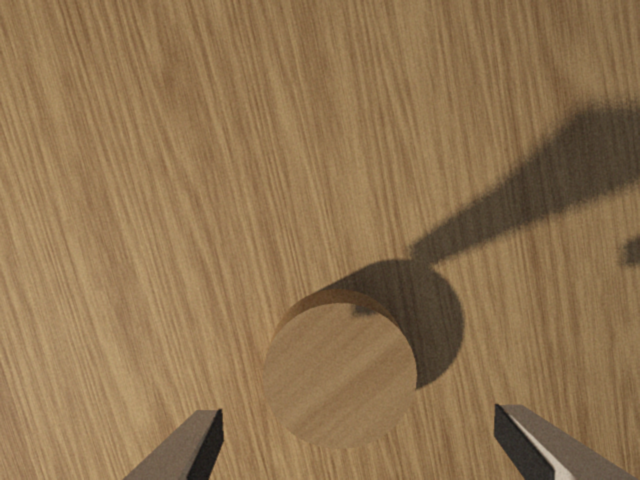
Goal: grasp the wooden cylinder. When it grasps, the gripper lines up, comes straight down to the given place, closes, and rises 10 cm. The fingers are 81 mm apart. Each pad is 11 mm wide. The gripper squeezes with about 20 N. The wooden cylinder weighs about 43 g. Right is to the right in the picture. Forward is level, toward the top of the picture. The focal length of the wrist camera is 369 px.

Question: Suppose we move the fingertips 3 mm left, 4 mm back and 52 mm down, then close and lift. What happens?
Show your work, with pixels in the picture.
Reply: Open fingertips: [247, 359] and [431, 355]
Their height above the table: 11 mm
Way in: clear.
The fingers overlap it by 12 mm from their tips.
Width at the pads: 62 mm
Once gripped, the pads press on it head-on.
Weight: about 43 g
Center of mass: [338, 365], 4 mm horizontally from the middle of where it's gripped
The pads can hold that.
Answer: It's held firmly, and lifts cleanly.
